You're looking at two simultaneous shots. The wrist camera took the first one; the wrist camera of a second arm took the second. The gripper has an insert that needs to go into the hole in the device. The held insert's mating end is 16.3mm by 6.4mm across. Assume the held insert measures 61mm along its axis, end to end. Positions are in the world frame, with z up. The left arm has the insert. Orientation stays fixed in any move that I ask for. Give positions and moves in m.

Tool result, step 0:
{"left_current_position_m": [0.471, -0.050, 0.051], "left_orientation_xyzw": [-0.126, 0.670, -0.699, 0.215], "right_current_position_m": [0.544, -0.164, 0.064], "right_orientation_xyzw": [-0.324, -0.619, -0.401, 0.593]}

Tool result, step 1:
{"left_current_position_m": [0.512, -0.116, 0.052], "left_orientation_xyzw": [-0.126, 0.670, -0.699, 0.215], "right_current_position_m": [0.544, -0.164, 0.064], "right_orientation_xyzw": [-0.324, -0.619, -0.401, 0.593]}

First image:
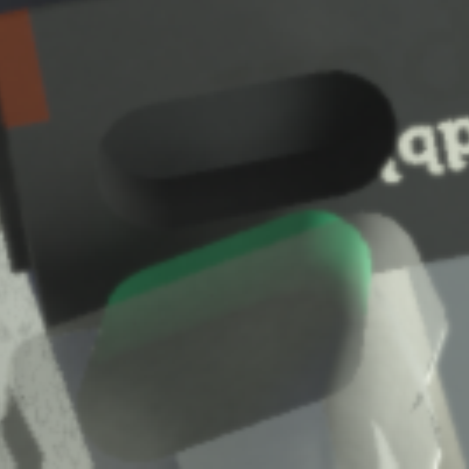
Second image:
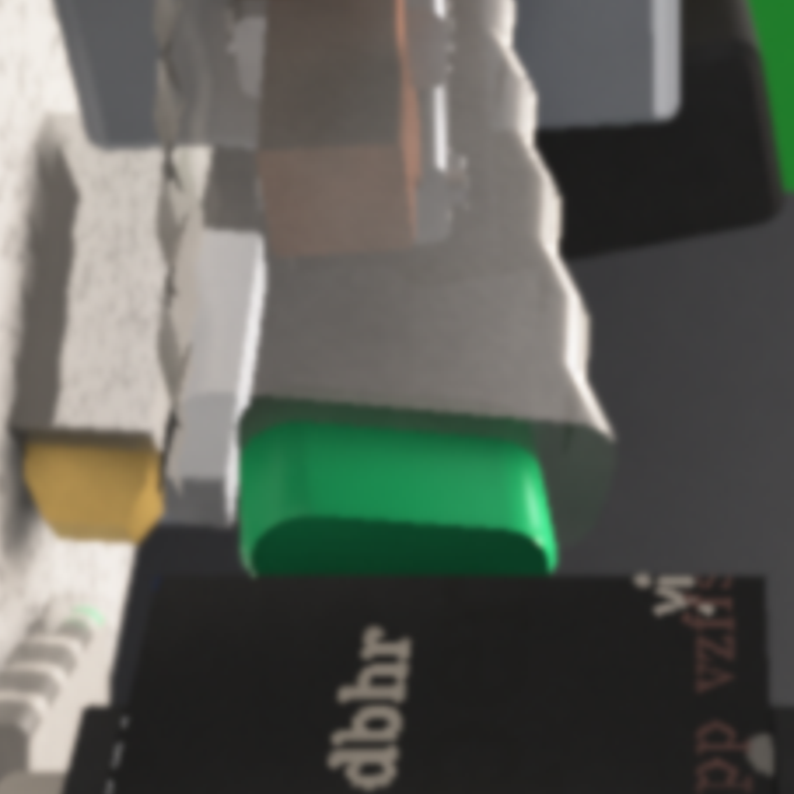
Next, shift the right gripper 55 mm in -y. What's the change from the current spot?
[0.000, -0.055, 0.000]
